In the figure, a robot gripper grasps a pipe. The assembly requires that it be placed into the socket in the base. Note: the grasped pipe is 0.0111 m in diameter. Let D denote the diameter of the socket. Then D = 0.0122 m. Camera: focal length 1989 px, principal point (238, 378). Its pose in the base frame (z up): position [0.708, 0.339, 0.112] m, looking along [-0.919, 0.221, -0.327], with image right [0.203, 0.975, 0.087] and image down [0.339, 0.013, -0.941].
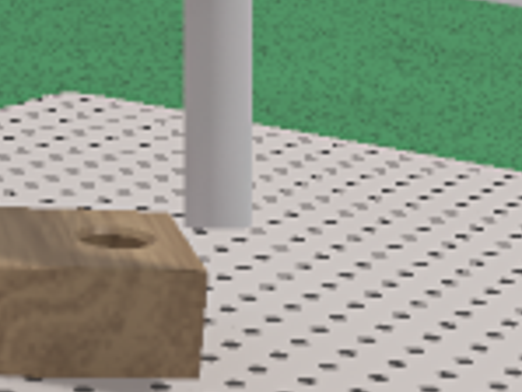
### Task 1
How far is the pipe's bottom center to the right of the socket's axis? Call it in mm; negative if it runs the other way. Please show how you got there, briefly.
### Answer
Bottom at (217, 226), socket at (114, 236)
Gap along the axis ≈ 9.1 mm
Pushed straight in, it lands at (212, 279)
Its miss has a component of 100.8 px to the right
Scale that way ≈ 5.9 px/mm
Offset = 100.8 / 5.9 = 17.1 mm
Final answer: 17.1

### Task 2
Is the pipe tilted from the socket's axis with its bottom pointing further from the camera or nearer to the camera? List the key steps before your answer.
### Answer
If it were straight, the pipe would be seen about 75° from end-on
It's seen about 84° from end-on
Its back end leans 84 - 75 = 9° further from the camera, so its bottom points nearer to the camera
Final answer: nearer

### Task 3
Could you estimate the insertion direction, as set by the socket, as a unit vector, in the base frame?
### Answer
[0.00, 0.00, -1.00]

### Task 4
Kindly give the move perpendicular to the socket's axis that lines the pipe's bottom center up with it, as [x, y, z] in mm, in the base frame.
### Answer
[-24.3, -12.7, 0.0]

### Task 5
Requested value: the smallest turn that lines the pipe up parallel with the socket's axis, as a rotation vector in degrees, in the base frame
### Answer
[-3, 10, 0]

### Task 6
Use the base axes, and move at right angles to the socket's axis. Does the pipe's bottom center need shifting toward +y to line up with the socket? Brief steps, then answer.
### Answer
Move to the right ≈ -17.1 mm, along [0.19, 0.98, 0.00]
Move further from the camera ≈ 21.4 mm, along [-0.98, 0.19, 0.00]
y: -17.1 × 0.98 + 21.4 × 0.19 = -12.7 mm
Final answer: no
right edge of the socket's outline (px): (149, 239)
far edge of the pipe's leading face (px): (217, 223)
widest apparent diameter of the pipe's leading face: 68 px
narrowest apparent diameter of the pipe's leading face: 7 px
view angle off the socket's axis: 75°
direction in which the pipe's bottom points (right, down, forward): [0.00, 0.99, 0.17]
